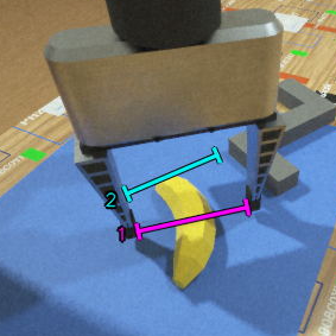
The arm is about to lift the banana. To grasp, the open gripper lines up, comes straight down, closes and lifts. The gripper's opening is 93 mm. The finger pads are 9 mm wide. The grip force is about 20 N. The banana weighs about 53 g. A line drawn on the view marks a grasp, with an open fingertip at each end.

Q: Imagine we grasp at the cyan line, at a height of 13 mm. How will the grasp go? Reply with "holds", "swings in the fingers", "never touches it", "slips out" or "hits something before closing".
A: slips out
